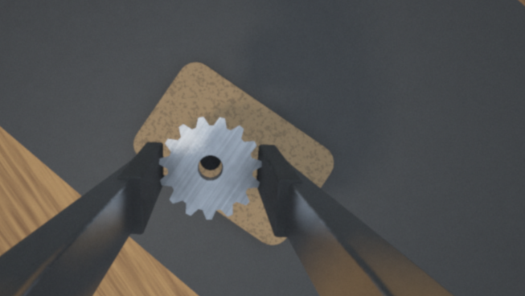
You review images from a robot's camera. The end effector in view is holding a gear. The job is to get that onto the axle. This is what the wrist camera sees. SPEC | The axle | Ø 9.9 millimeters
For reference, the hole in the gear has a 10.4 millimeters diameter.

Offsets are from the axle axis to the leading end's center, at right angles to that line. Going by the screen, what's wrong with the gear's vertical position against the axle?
It's low
